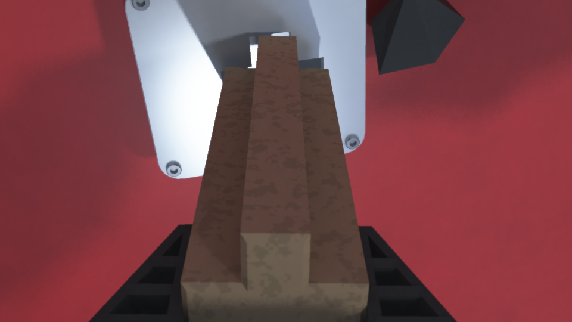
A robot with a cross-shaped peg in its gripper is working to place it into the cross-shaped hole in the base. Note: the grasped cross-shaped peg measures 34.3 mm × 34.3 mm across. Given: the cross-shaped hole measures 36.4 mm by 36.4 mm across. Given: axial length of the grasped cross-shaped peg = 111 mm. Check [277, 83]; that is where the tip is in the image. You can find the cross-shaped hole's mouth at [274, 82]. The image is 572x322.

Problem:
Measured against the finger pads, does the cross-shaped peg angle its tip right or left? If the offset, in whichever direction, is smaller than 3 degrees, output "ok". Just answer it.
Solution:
ok
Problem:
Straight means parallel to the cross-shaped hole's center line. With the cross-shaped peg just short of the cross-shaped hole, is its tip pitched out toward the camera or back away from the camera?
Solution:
Back away from the camera
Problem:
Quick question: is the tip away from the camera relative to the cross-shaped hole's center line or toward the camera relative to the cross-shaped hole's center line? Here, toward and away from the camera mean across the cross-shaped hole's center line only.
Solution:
Toward
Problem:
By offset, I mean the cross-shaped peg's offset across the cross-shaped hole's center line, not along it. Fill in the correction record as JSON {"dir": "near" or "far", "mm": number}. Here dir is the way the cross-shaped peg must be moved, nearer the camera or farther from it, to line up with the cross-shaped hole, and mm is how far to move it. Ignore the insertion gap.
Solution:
{"dir": "far", "mm": 3.3}
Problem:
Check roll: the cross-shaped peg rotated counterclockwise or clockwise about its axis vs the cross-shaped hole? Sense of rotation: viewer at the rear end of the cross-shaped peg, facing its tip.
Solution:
Clockwise
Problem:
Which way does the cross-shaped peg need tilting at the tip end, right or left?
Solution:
Left
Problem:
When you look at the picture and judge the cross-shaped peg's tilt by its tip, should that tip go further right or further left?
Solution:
The tip should go further left.
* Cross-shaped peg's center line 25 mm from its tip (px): [276, 114]
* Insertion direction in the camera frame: [-0.17, -0.53, 0.83]
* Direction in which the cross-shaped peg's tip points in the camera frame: [0.00, -0.49, 0.87]
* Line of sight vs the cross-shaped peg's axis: 22.3 degrees
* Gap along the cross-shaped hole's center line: 7.8 mm
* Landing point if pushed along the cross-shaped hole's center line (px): [273, 74]
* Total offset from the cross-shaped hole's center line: 3.4 mm
